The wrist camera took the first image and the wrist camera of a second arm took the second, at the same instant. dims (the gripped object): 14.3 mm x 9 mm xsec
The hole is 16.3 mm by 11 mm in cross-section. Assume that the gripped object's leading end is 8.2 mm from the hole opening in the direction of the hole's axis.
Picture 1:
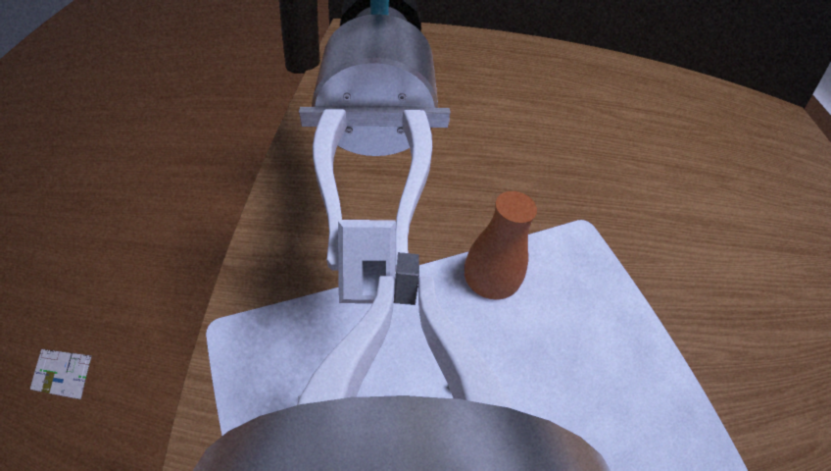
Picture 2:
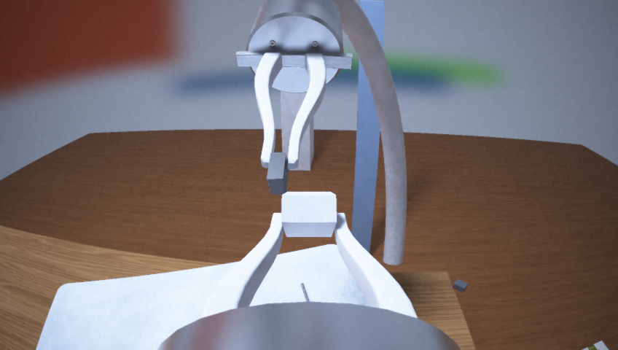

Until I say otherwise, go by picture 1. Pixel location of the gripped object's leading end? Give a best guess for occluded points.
(406, 267)

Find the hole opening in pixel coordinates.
(374, 278)

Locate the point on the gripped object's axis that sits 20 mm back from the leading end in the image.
(406, 289)

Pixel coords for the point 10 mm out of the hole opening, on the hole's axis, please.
(373, 282)

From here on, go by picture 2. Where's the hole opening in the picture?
(302, 204)

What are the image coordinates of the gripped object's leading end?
(276, 187)

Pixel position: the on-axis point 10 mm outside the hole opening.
(302, 188)

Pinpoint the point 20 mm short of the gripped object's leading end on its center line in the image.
(280, 159)

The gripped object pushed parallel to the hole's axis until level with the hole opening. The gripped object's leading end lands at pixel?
(276, 201)

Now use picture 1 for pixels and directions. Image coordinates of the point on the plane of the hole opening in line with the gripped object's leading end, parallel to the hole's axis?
(405, 264)

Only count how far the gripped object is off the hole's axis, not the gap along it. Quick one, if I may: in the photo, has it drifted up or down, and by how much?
Up, 6.1 mm

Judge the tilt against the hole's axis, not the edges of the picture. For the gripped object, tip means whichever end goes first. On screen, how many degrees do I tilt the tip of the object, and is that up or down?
17°, down

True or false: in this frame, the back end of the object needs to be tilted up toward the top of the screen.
True

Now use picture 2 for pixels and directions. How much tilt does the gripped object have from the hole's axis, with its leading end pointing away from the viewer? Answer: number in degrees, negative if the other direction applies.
-16

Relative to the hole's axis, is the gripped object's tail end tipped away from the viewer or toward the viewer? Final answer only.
Away
